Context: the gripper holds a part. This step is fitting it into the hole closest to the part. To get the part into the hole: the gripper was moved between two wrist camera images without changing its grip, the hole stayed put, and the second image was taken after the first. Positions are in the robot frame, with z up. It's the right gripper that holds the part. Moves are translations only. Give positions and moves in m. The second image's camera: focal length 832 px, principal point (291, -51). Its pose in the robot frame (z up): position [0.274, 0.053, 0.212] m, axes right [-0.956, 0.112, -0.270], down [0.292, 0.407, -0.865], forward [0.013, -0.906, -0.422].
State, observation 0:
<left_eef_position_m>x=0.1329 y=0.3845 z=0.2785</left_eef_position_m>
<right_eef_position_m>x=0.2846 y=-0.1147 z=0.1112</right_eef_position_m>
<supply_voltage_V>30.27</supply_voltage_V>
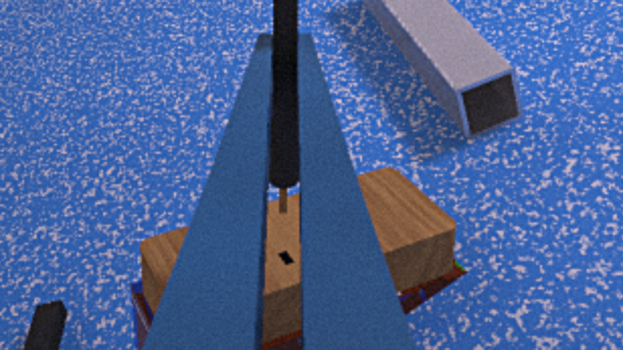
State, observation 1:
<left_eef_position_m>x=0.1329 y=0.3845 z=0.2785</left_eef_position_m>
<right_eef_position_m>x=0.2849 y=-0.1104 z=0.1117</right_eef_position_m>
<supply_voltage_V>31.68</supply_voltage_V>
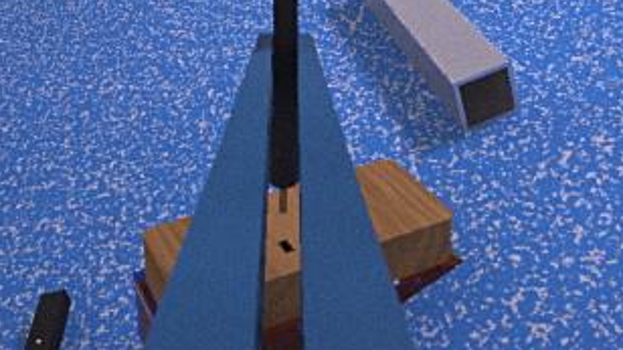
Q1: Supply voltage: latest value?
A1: 31.68 V
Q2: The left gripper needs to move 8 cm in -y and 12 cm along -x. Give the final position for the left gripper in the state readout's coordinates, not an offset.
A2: x=0.0129 y=0.3045 z=0.2785
